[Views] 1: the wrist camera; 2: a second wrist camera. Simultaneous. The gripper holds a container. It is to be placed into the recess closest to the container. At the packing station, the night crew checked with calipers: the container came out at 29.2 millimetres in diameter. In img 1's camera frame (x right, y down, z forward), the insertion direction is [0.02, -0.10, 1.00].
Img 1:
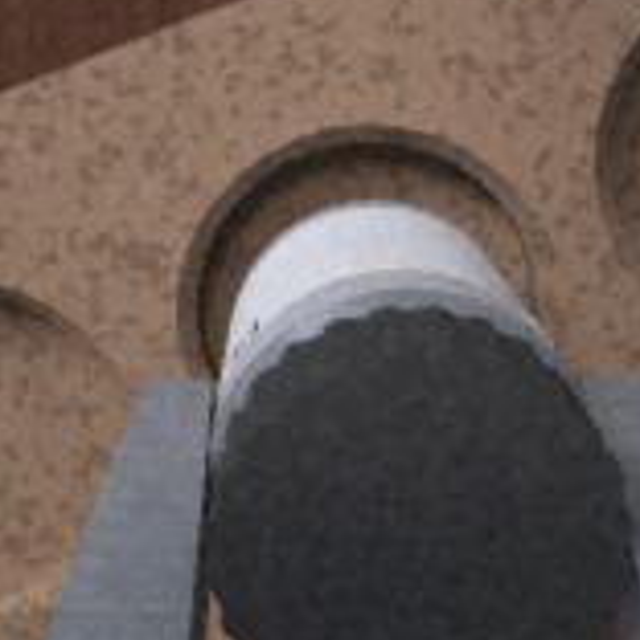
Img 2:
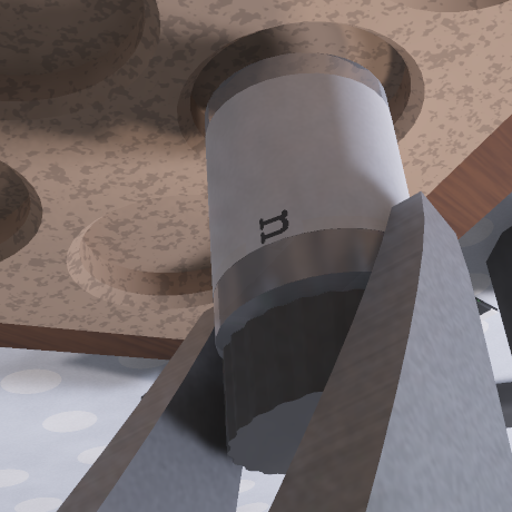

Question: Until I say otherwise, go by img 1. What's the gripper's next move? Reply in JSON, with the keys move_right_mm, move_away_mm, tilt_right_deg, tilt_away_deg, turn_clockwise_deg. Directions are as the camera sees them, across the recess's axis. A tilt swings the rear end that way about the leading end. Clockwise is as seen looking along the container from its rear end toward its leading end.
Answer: {"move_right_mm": 0.1, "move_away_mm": -1.9, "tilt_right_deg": 0, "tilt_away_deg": 0, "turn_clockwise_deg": 0}
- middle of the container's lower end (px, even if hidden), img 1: (371, 333)
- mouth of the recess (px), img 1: (368, 315)
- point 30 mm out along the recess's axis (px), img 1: (389, 408)
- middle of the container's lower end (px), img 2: (297, 105)
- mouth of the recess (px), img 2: (305, 109)
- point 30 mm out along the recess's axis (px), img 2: (329, 266)
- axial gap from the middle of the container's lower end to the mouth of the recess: 0 mm
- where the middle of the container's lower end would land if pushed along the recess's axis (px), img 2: (296, 105)
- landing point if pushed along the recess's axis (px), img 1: (371, 333)
